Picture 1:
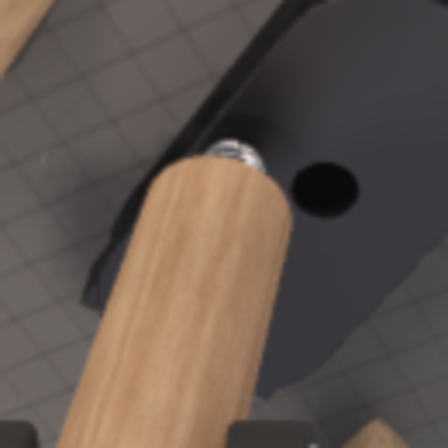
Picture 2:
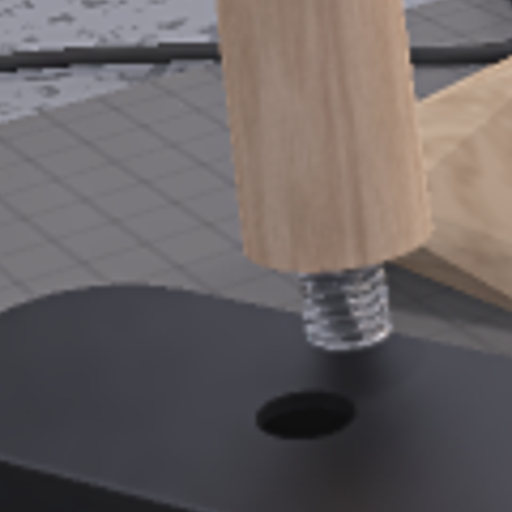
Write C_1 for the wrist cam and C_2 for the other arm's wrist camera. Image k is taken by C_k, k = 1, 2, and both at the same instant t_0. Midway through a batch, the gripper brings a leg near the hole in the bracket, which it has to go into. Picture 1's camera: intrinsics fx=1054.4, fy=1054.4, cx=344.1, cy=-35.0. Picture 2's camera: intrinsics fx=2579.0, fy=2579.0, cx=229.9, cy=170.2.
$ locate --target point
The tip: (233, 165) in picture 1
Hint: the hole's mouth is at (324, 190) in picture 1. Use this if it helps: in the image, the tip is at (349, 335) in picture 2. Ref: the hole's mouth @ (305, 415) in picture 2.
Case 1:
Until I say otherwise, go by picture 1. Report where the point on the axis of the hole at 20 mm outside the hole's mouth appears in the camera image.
(323, 275)

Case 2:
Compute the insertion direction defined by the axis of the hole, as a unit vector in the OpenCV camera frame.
[0.00, -0.42, 0.91]

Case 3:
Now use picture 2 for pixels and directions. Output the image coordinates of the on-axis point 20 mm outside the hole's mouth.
(290, 251)

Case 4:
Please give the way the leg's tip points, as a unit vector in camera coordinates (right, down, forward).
[0.13, 0.94, 0.30]

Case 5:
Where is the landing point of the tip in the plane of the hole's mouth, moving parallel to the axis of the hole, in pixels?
(351, 350)

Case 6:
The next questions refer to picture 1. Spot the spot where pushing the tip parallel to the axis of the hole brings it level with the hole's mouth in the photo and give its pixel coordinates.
(234, 158)

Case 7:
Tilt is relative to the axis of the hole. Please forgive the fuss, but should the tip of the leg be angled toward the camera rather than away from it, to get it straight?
No

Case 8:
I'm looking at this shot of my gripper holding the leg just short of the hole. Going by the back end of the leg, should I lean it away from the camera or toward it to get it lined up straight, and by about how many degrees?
Toward the camera, 2°

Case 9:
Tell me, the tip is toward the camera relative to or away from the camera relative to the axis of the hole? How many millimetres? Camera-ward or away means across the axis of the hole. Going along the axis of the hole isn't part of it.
toward, 4.9 mm

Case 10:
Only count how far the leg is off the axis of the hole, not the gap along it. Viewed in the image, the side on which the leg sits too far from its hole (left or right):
Left

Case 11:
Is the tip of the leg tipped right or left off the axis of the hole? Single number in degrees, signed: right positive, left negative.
5

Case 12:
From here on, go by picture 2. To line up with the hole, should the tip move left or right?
left
